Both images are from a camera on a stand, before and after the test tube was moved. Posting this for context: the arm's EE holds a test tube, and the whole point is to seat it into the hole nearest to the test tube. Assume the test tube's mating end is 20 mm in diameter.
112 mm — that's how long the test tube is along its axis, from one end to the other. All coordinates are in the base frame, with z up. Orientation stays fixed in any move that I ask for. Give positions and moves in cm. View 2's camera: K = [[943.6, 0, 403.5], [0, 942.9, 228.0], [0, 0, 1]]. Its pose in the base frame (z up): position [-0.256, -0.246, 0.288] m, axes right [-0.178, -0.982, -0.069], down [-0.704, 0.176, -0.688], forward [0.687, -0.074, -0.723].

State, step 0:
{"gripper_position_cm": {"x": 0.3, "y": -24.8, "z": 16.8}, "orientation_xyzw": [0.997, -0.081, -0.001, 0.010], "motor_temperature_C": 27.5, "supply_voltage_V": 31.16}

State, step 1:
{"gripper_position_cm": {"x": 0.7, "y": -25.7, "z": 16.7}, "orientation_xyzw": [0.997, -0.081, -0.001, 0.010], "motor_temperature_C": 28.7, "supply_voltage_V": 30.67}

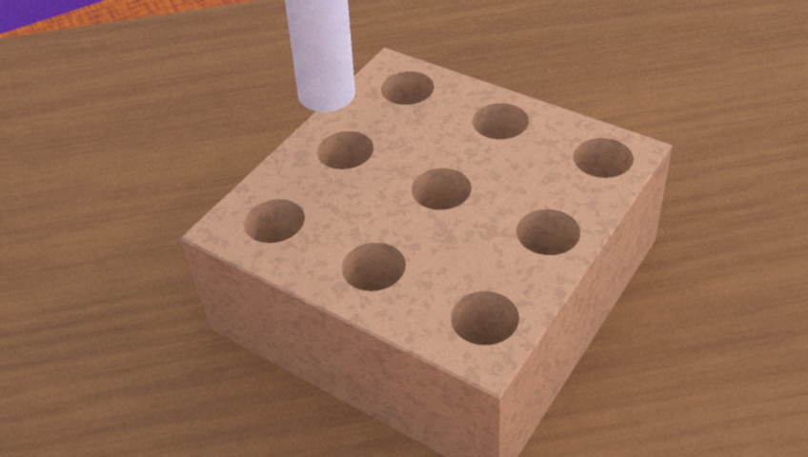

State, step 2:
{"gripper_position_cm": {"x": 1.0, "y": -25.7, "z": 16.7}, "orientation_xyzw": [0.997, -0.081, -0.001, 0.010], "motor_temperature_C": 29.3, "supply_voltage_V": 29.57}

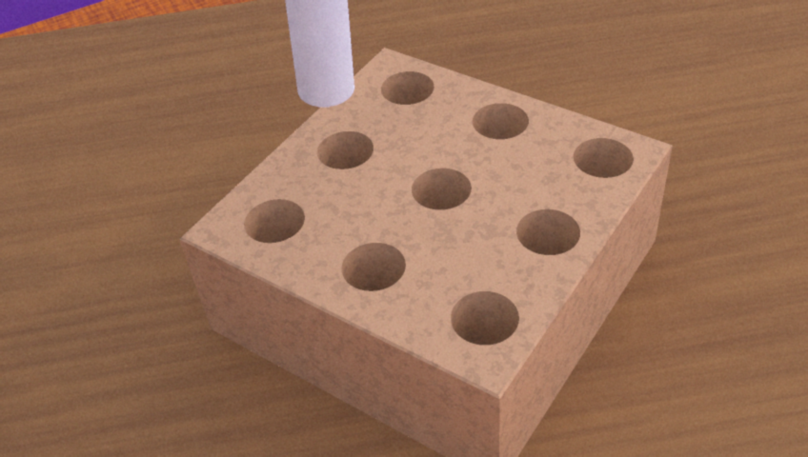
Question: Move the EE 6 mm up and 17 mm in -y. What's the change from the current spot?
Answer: {"x": 0.0, "y": -1.7, "z": 0.6}

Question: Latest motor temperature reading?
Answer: 29.3 C
